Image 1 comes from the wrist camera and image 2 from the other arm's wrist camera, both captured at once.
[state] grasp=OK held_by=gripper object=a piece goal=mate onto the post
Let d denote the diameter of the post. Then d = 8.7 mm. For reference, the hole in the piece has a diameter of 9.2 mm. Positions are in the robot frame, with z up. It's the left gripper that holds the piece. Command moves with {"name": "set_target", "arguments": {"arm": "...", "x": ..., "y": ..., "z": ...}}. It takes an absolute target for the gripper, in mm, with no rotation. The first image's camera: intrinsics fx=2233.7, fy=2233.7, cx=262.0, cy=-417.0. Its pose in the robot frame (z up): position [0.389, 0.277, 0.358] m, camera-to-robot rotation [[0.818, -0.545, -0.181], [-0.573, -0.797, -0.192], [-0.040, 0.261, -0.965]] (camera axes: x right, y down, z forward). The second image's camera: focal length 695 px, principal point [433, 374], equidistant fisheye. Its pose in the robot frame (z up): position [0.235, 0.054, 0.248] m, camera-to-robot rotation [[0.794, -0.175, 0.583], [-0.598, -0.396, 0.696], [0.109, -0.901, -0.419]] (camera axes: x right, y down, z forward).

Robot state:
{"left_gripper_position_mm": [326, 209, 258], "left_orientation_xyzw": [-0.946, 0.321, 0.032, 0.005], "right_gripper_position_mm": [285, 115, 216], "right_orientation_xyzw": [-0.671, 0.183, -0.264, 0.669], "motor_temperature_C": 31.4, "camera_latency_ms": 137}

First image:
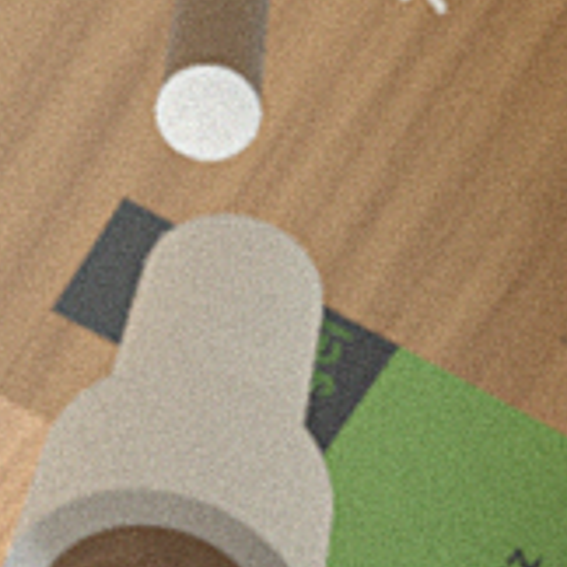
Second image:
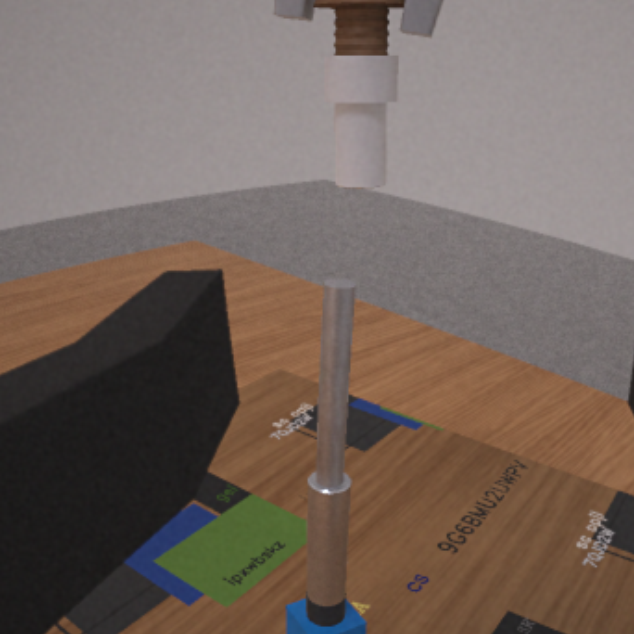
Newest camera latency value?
137 ms
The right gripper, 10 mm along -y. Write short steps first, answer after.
Now at [285, 115, 216]
Move by [0, -10, 0]
x: 285 + 0 = 285
y: 115 - 10 = 105
z: 216 + 0 = 216
=> {"name": "set_target", "arguments": {"arm": "right", "x": 285, "y": 105, "z": 216}}
